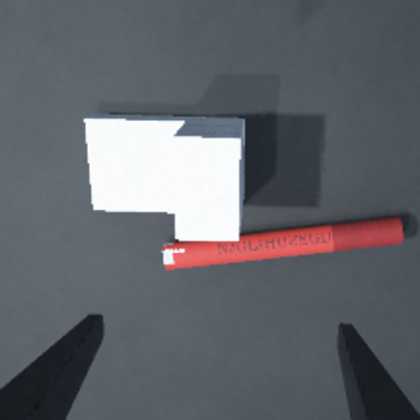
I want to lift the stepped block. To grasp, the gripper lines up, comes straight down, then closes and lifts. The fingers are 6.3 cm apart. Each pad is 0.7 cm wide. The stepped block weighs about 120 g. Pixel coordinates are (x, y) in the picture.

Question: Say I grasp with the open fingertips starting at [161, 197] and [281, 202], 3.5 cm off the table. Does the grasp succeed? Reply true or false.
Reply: true
